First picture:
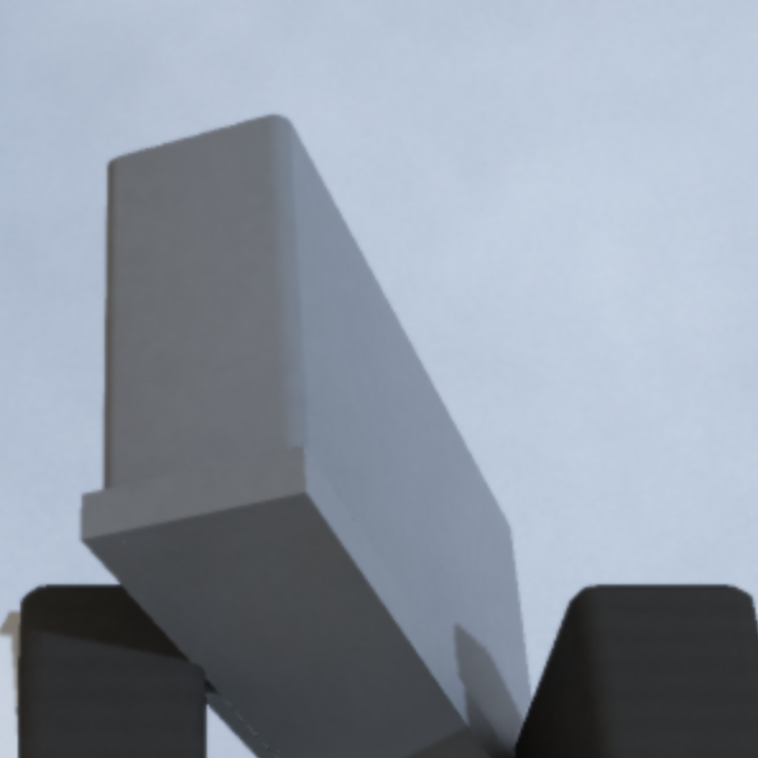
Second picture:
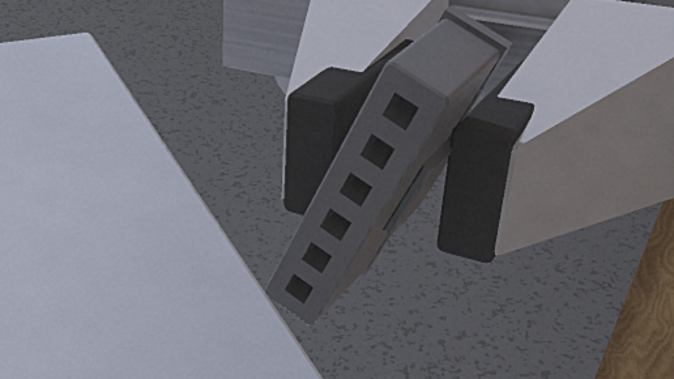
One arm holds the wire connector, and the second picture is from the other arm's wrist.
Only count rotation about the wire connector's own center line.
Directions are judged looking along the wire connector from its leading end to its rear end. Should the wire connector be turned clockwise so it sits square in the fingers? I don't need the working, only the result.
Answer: No

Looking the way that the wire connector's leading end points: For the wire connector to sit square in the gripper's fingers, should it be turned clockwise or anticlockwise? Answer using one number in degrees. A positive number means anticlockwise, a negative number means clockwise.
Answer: -22.9

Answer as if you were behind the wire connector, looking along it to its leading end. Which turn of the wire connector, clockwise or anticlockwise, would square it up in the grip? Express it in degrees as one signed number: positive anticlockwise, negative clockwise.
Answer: -22.9
